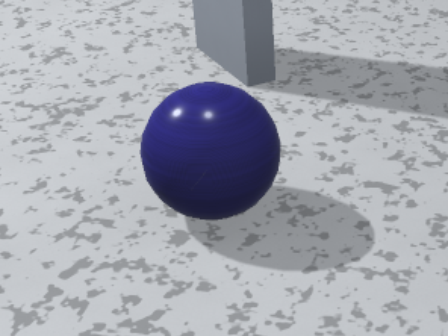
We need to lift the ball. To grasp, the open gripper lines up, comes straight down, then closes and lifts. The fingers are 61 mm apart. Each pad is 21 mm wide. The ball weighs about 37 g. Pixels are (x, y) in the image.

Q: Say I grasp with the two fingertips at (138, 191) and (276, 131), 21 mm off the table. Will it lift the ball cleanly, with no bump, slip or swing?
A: Yes
